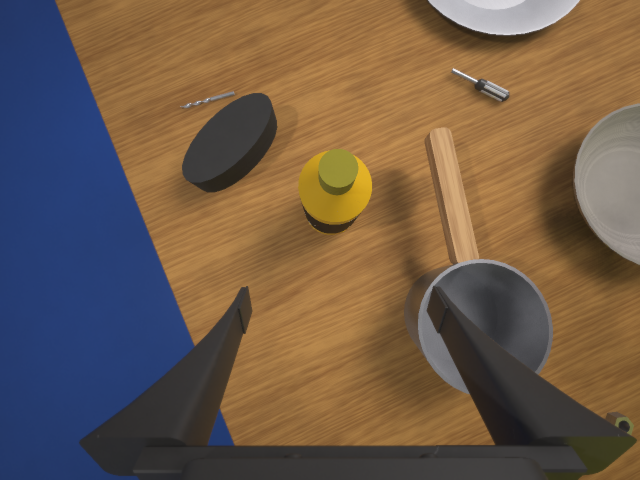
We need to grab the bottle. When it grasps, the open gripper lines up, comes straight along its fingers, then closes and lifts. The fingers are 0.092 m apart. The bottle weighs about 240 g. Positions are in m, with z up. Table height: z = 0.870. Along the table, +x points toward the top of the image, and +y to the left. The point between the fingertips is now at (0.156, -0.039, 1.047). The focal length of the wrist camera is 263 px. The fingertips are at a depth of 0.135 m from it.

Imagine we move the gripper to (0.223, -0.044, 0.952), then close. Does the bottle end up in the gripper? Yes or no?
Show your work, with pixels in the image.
Open fingertips: (286, 209) and (388, 209)
Their height above the table: 0.082 m
Way in: clear.
The fingers overlap it by 0.022 m from their tips.
Width at the pads: 0.058 m
Once gripped, the pads press on it about 20° from head-on.
Weight: about 240 g
Center of mass: (332, 197)
The pads can hold that.
Answer: Yes
